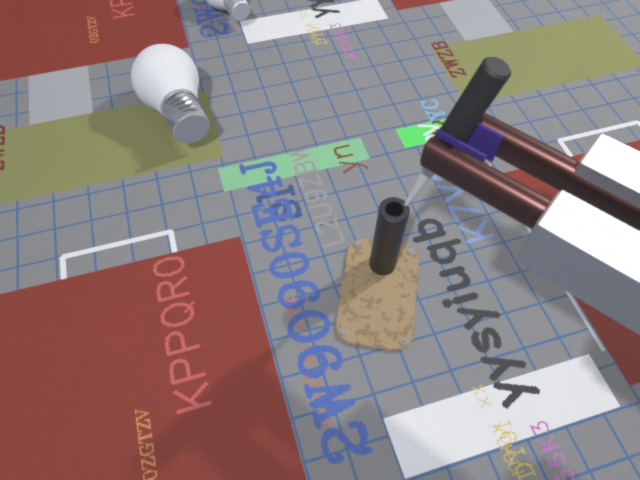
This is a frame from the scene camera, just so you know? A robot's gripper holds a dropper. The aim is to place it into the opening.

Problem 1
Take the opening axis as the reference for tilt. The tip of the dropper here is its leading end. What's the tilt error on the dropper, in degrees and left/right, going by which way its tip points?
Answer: 13° left
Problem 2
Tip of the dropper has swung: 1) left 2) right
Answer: 1
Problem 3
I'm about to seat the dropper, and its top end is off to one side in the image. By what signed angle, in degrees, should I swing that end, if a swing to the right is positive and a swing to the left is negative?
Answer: -13°
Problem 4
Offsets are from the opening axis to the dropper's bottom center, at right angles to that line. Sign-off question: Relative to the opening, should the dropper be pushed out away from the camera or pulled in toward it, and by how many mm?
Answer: Out away from the camera, 2.3 mm
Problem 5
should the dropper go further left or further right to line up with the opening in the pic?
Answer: further left
